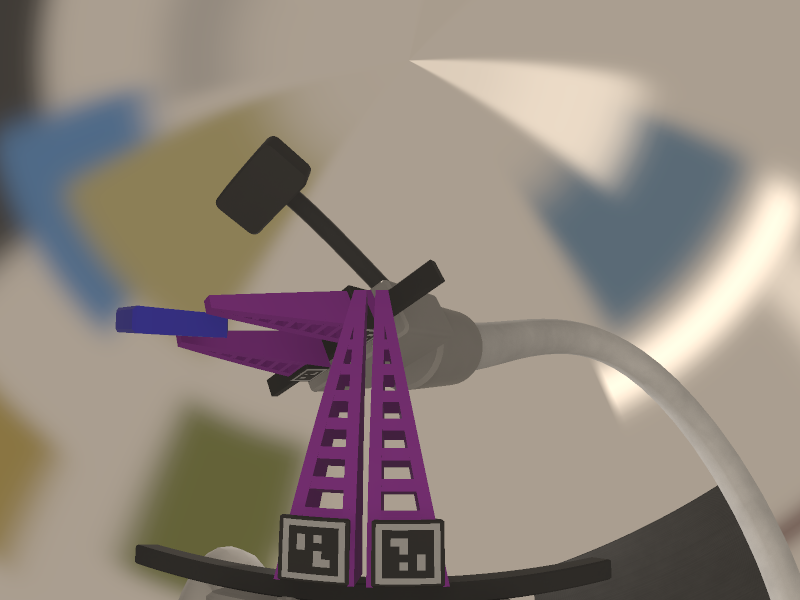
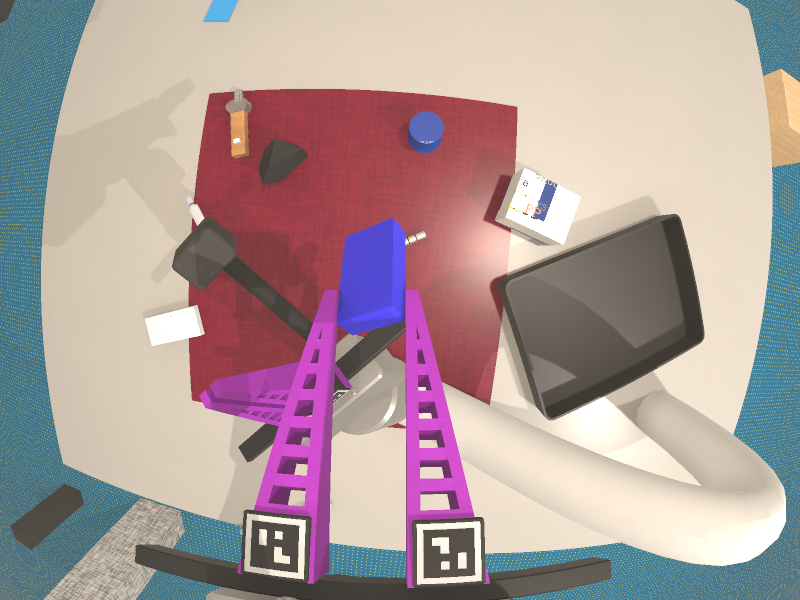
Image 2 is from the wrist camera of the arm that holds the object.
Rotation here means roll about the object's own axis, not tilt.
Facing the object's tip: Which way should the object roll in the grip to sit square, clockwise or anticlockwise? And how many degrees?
Anticlockwise, 29 deg

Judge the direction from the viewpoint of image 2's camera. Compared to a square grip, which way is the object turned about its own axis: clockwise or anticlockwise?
Anticlockwise
